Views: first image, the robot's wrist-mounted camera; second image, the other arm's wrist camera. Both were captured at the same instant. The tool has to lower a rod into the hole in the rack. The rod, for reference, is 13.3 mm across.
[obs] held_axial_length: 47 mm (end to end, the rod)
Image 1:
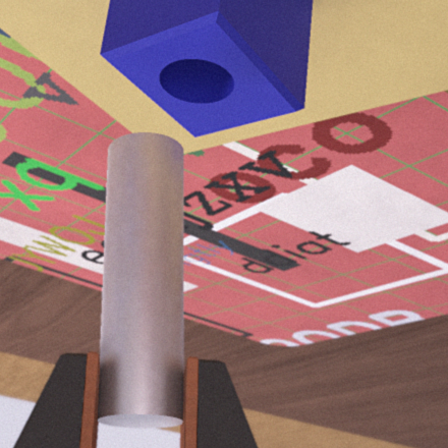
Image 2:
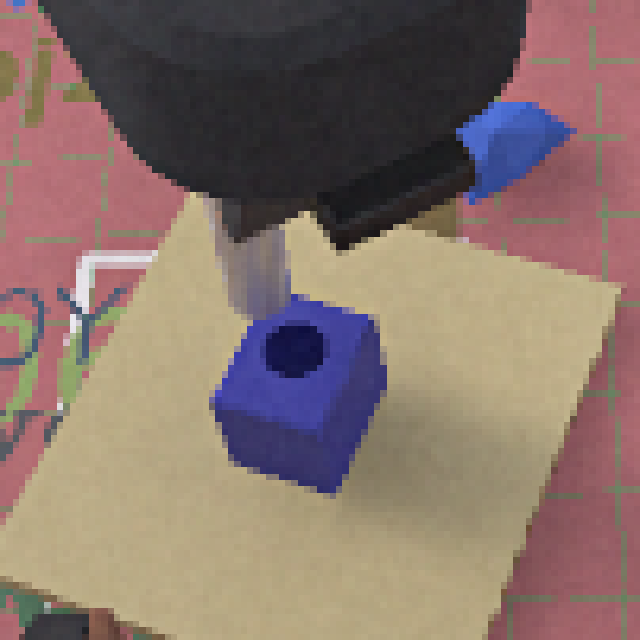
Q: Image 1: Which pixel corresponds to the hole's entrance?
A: (196, 82)
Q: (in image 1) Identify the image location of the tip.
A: (145, 151)
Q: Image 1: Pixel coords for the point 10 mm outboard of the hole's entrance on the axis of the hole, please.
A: (190, 130)
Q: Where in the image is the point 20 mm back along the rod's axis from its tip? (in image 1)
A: (143, 258)
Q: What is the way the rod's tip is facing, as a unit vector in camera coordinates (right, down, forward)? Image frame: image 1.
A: [0.02, -0.94, 0.34]
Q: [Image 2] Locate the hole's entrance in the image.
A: (295, 349)
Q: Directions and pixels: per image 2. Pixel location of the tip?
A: (259, 289)
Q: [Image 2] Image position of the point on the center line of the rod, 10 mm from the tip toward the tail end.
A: (254, 263)
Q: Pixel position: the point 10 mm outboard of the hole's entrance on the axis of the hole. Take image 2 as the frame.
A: (287, 322)
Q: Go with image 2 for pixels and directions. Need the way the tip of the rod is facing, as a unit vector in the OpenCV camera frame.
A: [0.01, 0.39, 0.92]
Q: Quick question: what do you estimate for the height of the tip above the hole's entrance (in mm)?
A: 14
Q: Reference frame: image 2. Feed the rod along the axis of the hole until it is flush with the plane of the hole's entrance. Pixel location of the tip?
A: (271, 329)
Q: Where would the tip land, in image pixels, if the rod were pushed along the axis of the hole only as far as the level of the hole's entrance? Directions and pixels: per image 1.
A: (156, 83)
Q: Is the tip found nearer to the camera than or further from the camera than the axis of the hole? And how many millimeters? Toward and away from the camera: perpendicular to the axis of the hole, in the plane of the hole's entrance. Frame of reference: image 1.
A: 2 mm further
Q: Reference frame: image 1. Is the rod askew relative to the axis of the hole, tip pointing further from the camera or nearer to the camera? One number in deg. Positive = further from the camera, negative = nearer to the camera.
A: +1
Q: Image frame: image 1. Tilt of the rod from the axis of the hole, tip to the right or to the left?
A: Left
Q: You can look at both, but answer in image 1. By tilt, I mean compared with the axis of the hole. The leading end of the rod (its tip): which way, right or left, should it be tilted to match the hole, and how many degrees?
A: Right, 7°
